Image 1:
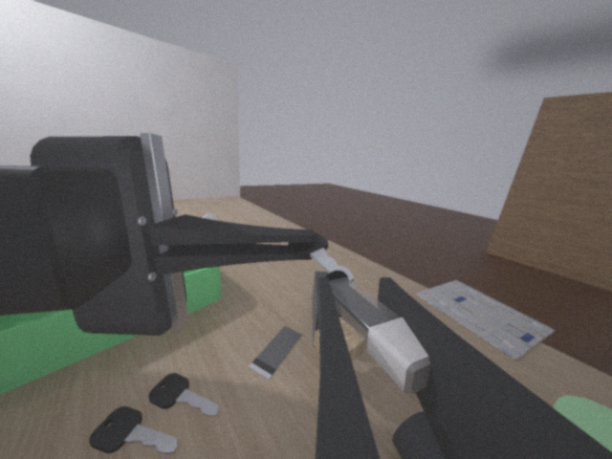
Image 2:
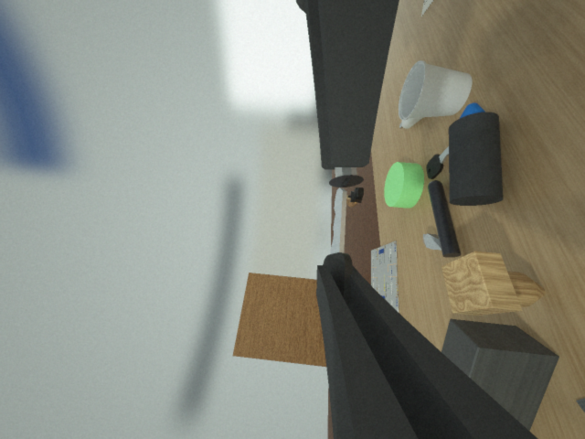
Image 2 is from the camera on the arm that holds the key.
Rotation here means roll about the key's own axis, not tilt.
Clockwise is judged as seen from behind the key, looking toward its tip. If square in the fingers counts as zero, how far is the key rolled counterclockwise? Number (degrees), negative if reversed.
-15

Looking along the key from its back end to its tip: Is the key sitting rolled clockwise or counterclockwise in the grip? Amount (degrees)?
clockwise, 15 degrees
